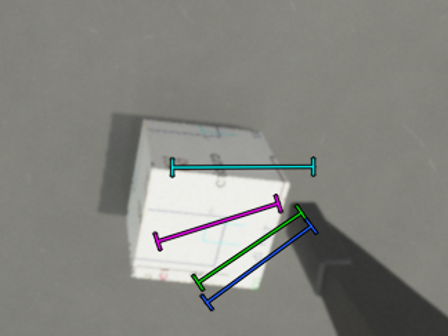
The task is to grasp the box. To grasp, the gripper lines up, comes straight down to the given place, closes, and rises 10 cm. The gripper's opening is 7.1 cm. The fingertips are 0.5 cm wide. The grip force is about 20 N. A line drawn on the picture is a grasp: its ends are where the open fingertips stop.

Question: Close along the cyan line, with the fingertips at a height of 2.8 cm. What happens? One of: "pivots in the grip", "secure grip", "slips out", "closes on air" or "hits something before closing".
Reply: hits something before closing
